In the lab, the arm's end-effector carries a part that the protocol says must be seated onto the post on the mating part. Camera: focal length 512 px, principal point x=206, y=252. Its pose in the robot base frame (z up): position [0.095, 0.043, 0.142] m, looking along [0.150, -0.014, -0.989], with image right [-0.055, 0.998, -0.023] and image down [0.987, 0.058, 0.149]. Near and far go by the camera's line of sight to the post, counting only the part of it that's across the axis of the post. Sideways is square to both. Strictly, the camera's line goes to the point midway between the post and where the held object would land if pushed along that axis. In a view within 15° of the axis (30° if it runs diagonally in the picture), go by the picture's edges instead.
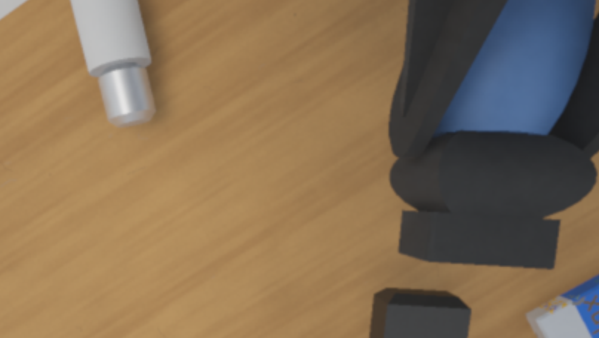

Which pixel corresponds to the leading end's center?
x=470, y=260
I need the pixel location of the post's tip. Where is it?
x=421, y=291
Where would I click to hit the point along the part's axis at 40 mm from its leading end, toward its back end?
x=494, y=46
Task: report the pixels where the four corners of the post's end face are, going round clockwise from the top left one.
x=386, y=287, x=446, y=290, x=458, y=296, x=395, y=292
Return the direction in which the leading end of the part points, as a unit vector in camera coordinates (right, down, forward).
[-0.06, 0.99, 0.11]
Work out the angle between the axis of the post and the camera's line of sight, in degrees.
79°
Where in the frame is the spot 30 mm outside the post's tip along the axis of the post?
x=439, y=144
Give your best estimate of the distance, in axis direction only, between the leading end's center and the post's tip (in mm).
8 mm
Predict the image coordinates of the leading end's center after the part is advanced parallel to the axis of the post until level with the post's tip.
x=464, y=301
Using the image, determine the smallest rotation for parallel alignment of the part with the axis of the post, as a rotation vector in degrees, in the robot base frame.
[0, 3, 0]
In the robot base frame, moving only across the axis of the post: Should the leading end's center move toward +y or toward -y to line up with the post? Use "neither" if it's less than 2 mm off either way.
-y
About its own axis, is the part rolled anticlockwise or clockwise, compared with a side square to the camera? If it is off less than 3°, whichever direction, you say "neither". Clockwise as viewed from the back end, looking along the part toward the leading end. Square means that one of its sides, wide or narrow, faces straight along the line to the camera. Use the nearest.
Anticlockwise
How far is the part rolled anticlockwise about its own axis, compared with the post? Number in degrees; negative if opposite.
0
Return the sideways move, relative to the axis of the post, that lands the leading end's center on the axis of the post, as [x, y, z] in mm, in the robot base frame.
[0.0, -5.8, -6.5]
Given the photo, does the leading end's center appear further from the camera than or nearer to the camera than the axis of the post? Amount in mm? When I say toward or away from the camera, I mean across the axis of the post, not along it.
Nearer, 4 mm
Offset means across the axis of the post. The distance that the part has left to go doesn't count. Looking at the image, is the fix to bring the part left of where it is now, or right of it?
The fix is to bring it left.
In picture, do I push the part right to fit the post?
No
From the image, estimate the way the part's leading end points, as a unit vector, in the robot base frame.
[1.00, 0.00, 0.05]
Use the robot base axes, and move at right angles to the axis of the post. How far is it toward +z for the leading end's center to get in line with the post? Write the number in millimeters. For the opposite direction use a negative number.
-7
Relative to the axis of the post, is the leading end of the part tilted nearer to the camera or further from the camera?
Nearer
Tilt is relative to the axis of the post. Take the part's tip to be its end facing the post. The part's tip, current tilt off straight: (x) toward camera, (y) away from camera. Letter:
x
